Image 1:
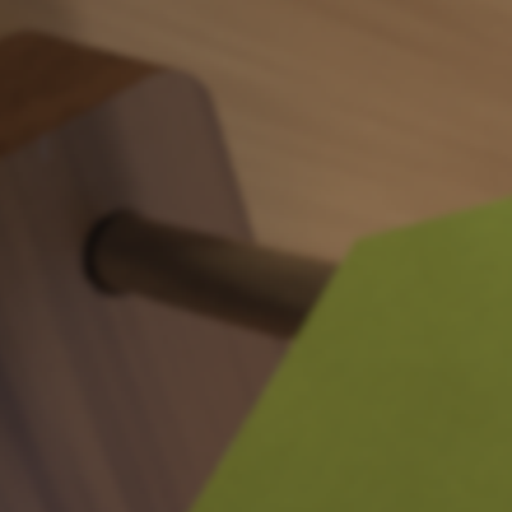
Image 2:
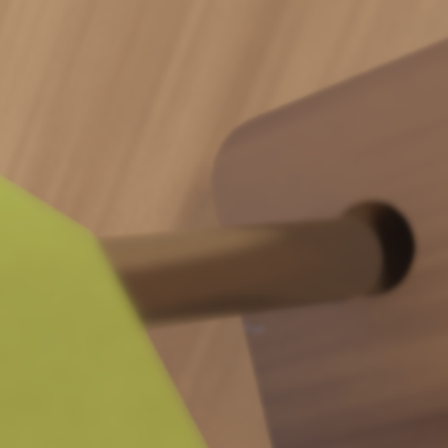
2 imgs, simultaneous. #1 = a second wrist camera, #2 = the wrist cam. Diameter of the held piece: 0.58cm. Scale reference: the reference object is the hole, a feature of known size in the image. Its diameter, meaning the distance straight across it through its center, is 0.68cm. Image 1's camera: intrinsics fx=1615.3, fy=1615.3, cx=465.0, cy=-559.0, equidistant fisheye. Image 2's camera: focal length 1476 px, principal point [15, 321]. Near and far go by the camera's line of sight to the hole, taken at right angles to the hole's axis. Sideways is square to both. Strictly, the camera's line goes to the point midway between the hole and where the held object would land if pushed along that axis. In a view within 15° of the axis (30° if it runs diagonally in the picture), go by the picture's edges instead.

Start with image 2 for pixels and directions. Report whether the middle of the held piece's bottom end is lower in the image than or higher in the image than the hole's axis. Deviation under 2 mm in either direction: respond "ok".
ok
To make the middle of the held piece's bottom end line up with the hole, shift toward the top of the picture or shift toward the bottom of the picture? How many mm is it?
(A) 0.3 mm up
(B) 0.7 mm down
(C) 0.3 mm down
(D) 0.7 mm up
D
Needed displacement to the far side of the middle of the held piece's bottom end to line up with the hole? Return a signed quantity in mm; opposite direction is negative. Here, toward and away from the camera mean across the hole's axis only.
-0.6
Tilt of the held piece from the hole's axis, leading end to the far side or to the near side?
Near side
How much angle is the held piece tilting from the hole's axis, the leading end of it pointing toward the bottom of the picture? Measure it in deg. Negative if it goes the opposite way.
-4.8
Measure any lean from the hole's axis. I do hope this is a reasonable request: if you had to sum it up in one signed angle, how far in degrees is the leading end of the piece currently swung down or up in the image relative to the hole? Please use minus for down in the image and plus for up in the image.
+4.8°
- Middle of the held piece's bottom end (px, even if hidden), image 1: [125, 252]
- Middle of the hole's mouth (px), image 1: [120, 252]
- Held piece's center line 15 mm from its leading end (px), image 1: [250, 286]
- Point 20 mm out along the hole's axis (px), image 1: [311, 324]
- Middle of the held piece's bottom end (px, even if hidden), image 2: [350, 257]
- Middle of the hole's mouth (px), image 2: [369, 248]
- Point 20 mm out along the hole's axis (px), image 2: [213, 242]
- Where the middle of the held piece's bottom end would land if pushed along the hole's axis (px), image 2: [361, 257]
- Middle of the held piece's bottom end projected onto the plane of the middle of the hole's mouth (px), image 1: [112, 246]
